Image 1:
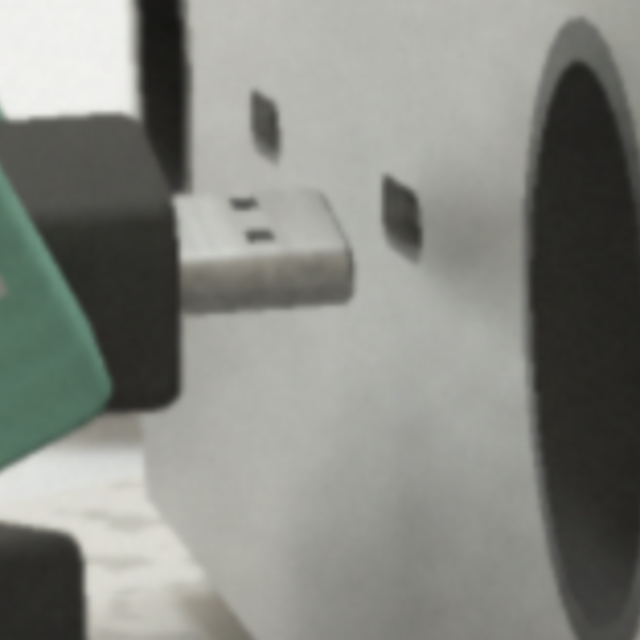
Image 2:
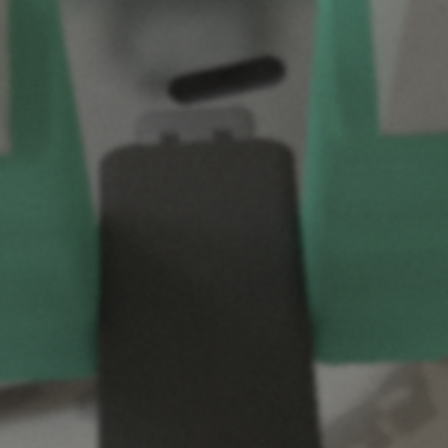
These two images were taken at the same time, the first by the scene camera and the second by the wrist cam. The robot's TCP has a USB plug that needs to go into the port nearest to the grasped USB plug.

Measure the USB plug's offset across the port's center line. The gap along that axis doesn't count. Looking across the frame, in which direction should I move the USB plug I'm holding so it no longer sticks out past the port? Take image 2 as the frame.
To the right.
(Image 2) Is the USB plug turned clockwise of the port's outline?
Yes.
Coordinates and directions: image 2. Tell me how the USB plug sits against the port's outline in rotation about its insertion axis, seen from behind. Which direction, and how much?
Clockwise, 13 degrees
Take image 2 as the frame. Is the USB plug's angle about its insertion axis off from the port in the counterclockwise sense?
No.
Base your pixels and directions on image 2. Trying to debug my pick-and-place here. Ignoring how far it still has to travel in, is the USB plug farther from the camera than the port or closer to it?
Farther
